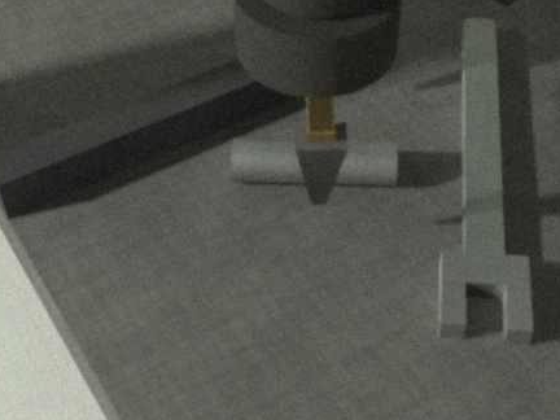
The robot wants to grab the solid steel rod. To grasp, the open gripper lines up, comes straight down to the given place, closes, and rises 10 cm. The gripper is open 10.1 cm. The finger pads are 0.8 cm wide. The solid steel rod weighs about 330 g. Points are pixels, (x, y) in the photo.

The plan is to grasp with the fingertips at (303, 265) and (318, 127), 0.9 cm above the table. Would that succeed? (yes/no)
yes
